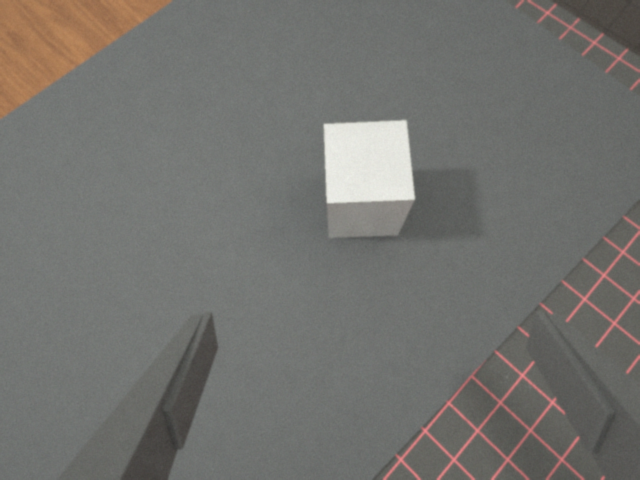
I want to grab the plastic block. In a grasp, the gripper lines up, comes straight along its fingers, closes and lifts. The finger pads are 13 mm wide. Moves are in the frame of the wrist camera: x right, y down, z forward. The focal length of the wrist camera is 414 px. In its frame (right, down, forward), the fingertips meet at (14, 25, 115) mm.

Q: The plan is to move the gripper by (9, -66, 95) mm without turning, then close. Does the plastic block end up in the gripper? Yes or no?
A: Yes
